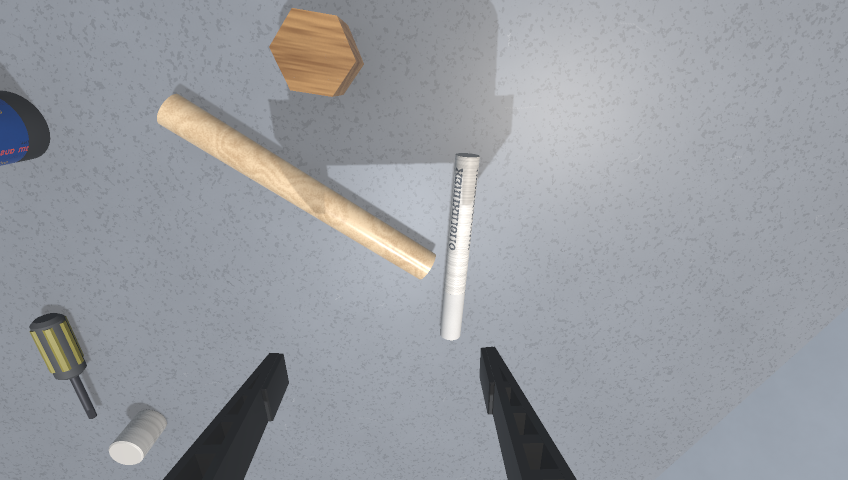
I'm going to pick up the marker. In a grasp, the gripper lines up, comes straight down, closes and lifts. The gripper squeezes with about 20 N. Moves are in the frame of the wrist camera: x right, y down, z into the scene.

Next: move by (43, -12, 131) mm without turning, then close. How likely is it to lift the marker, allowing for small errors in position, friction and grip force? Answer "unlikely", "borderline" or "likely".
likely

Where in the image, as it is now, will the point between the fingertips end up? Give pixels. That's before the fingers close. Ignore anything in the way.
(458, 293)

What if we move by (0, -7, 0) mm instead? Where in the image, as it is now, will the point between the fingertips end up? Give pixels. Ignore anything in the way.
(383, 347)

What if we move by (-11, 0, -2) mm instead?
(356, 366)

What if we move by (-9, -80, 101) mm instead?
(386, 200)

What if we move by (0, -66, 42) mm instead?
(391, 214)

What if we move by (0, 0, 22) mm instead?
(388, 349)

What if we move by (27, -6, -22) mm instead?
(450, 368)

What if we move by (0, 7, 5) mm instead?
(384, 377)
